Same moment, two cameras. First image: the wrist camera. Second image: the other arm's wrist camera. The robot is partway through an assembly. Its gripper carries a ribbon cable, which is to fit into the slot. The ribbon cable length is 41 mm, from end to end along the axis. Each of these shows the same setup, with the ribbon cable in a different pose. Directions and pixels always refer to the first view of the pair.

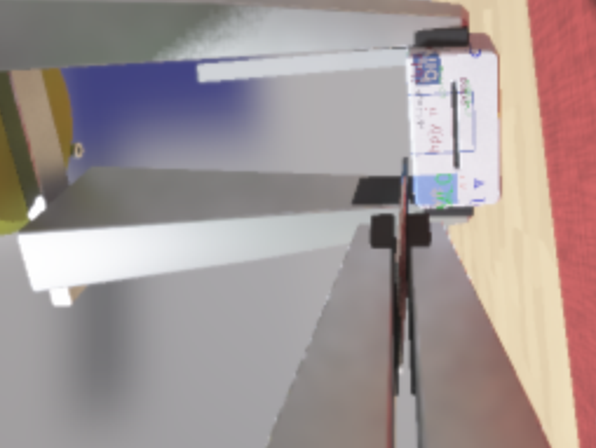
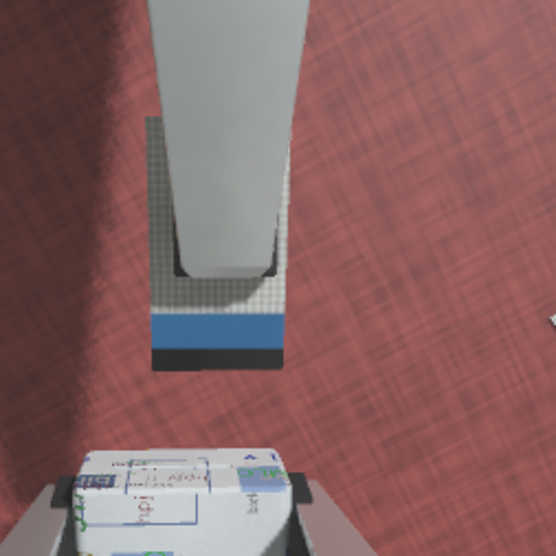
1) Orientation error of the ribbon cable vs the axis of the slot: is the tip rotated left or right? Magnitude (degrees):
right, 3.1°
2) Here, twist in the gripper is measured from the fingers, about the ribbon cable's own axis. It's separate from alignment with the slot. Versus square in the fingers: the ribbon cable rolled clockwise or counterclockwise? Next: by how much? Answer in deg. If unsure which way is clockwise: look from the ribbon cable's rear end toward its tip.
0.0°
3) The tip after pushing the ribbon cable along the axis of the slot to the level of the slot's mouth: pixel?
(404, 159)

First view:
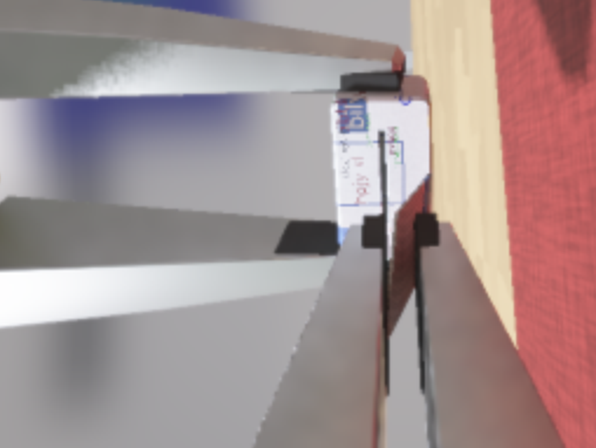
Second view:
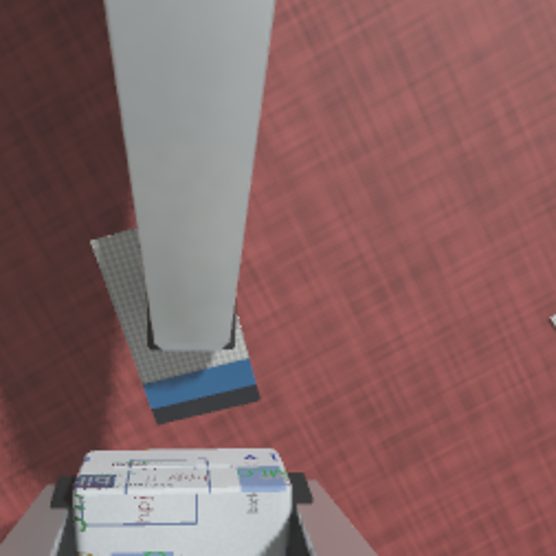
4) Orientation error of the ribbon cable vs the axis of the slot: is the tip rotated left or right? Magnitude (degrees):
right, 10.5°
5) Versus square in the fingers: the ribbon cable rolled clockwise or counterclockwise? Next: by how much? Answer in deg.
clockwise, 6.8°
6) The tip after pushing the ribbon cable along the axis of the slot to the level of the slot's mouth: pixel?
(424, 204)

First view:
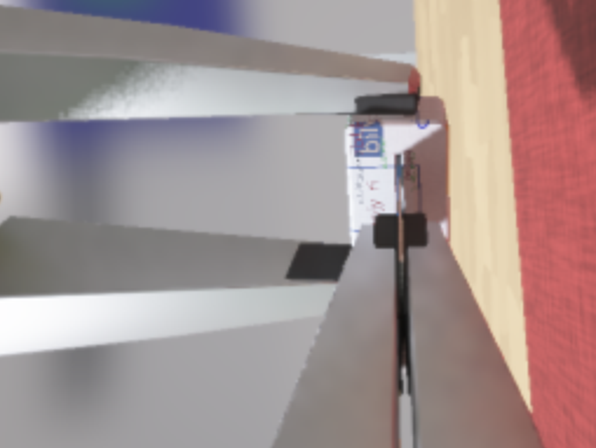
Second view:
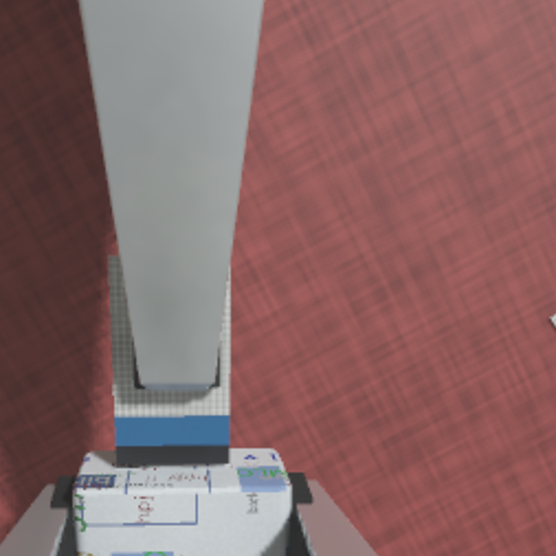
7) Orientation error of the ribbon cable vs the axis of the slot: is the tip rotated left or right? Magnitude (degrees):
0.0°
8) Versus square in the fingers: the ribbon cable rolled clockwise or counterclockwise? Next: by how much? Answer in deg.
0.0°
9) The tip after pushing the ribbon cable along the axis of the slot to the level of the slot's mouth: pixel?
(399, 202)

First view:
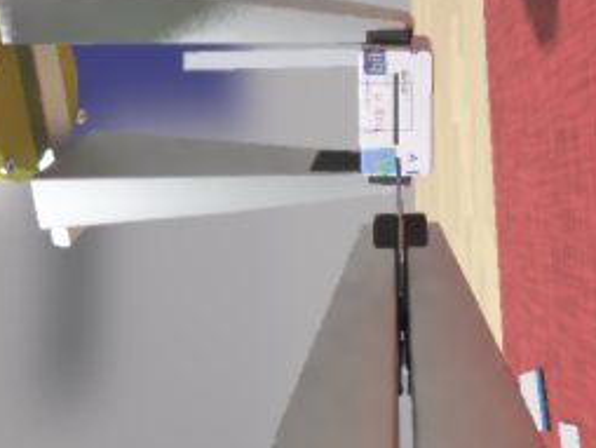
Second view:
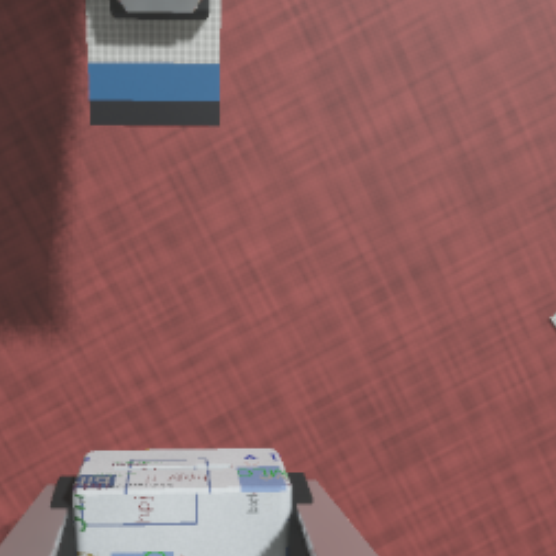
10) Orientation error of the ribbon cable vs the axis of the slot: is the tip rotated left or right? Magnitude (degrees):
left, 0.1°
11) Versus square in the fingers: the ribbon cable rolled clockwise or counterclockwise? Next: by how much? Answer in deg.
0.0°
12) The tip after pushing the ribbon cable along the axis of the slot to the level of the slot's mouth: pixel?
(396, 103)

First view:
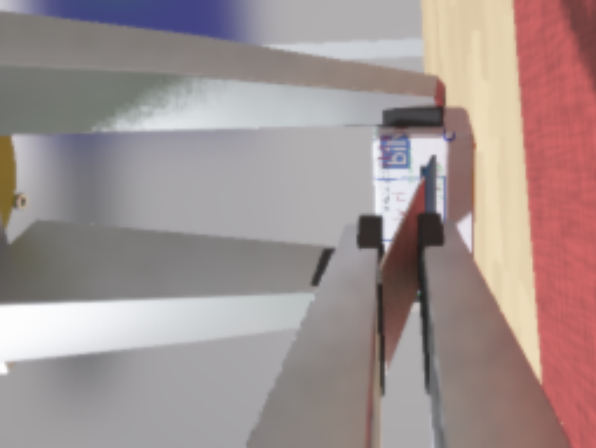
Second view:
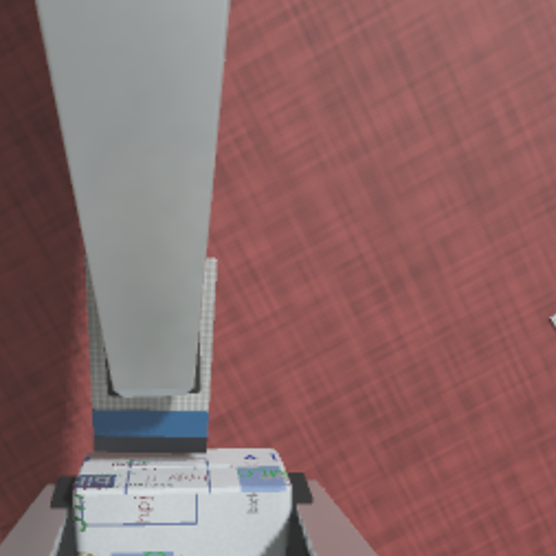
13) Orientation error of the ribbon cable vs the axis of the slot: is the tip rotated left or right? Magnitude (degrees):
right, 15.8°
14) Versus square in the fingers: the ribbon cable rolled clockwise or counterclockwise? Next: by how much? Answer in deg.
counterclockwise, 0.3°
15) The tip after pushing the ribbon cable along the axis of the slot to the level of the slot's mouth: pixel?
(433, 194)

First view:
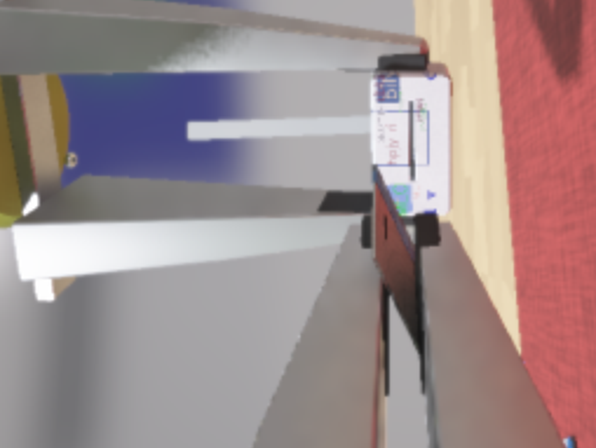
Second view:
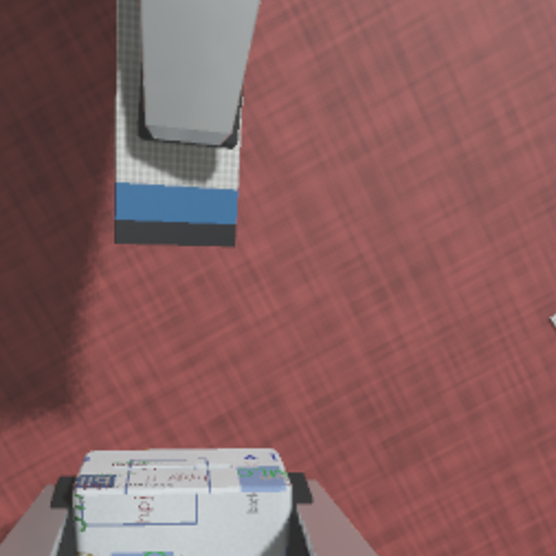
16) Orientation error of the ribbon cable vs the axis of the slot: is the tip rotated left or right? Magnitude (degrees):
left, 1.0°
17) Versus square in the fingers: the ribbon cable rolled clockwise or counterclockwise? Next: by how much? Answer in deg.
counterclockwise, 21.0°
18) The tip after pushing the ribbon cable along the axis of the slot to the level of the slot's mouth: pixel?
(393, 146)
